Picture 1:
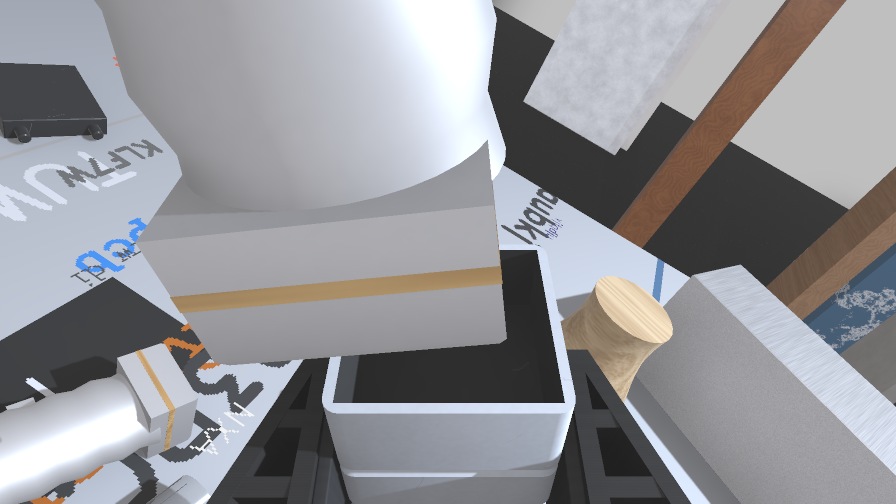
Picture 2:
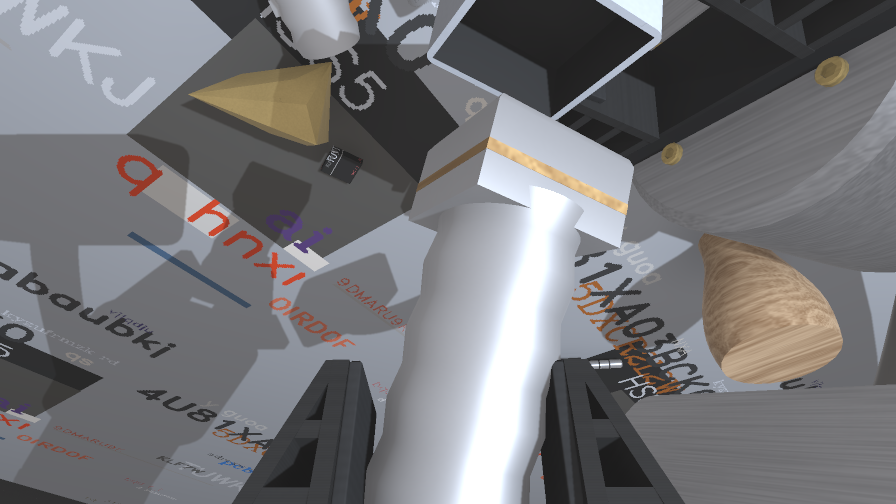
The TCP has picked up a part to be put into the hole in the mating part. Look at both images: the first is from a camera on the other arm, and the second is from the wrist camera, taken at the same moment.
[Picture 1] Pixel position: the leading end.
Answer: [376, 263]
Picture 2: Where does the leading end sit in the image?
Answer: [525, 152]
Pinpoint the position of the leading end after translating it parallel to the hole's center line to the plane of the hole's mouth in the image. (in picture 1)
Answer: [386, 348]
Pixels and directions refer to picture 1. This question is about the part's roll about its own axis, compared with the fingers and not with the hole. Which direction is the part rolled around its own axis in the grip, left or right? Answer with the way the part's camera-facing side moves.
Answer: left
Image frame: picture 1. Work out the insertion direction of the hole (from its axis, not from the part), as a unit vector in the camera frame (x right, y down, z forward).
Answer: [0.00, 0.74, 0.67]
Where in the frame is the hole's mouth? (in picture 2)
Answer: [535, 48]
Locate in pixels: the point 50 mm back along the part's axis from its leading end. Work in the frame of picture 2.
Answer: [450, 466]
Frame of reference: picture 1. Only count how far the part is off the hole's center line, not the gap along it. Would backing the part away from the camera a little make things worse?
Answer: No
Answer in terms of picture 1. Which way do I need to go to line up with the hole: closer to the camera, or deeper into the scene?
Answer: Deeper into the scene.
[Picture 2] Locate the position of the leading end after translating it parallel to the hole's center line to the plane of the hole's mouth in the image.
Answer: [534, 86]
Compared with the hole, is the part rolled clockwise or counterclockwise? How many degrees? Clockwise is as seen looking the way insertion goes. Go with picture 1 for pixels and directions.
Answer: 0°
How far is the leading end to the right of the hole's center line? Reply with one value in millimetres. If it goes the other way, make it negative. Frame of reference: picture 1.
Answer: -8
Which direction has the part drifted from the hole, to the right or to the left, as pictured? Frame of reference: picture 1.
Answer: It has drifted to the left.
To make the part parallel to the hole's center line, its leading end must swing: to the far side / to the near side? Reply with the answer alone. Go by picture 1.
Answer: far side
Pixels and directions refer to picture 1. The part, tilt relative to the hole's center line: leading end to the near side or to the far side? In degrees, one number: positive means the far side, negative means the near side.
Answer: -2
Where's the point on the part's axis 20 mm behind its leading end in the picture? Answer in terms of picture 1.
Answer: [318, 68]
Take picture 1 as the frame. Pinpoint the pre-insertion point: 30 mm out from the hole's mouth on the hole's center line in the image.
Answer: [448, 84]
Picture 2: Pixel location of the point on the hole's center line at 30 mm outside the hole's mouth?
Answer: [511, 216]
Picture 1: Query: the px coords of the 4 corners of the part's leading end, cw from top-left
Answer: [290, 207], [486, 186], [499, 343], [229, 365]
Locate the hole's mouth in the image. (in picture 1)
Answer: [448, 316]
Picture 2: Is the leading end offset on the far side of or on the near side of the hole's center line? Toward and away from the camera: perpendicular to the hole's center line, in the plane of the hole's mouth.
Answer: far side
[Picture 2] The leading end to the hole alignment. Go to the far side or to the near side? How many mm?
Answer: near side, 9 mm
